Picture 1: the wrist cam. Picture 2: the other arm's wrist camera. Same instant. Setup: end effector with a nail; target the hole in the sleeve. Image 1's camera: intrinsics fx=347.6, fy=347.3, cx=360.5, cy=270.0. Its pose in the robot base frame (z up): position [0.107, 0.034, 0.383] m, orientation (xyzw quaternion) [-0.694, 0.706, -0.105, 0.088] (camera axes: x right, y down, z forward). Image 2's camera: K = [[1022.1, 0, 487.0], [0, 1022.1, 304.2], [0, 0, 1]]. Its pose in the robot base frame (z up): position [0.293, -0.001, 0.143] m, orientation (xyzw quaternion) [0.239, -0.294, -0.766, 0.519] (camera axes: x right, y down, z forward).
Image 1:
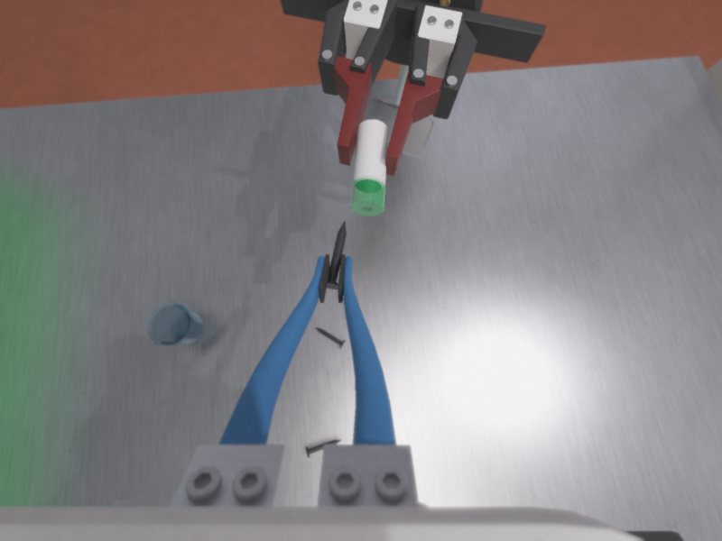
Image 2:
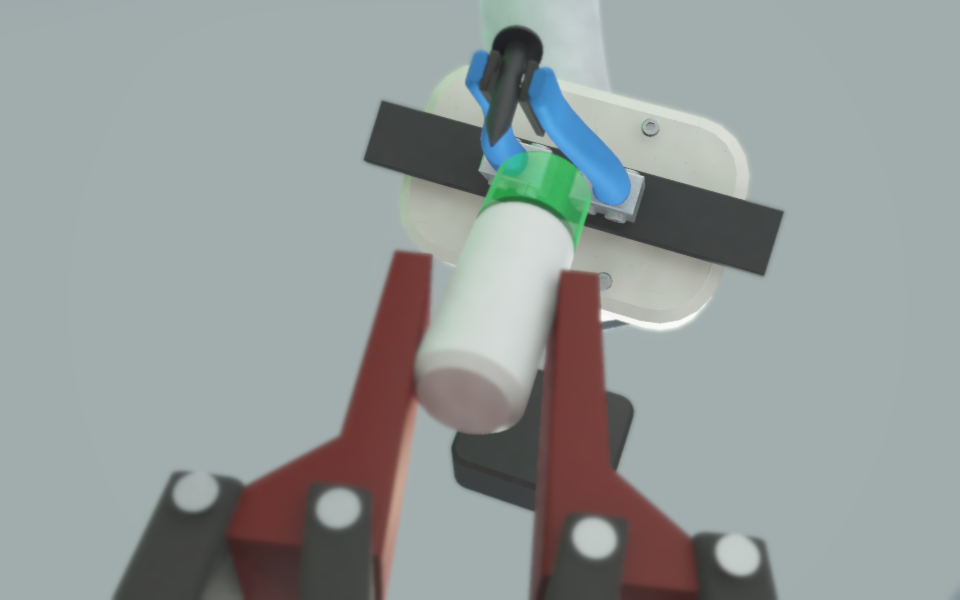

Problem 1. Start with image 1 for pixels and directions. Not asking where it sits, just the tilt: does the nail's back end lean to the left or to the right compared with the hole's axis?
Left
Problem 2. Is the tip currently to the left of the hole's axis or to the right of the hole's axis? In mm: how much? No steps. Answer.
Left, 9.5 mm
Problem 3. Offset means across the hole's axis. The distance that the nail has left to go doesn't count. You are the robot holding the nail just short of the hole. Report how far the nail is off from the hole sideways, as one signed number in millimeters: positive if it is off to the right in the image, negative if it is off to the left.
-9.5 mm
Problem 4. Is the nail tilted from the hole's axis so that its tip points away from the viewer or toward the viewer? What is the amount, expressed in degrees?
Away, 1°
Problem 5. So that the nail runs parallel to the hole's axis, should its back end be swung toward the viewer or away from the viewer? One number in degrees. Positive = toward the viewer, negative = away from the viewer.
-1
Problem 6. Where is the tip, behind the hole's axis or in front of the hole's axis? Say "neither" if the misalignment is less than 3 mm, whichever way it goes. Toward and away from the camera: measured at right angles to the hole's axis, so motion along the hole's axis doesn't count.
neither
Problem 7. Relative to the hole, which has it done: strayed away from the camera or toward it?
away
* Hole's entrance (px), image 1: [367, 209]
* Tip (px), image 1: [344, 221]
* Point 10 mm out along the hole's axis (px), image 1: [365, 229]
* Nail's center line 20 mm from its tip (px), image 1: [335, 262]
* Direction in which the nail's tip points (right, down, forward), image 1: [0.18, -0.93, 0.31]
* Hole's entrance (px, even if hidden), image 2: [542, 191]
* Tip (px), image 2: [491, 145]
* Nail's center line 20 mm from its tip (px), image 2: [509, 79]
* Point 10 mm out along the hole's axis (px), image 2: [556, 153]
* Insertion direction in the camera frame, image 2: [-0.26, 0.67, -0.70]
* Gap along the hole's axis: 5.7 mm
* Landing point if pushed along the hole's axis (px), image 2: [482, 166]
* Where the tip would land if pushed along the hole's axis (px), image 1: [345, 209]
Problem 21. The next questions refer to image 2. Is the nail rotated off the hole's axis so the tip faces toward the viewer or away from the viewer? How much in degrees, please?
Toward, 3°
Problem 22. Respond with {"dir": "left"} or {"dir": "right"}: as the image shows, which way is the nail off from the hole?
{"dir": "left"}
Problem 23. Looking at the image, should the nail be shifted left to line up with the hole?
No
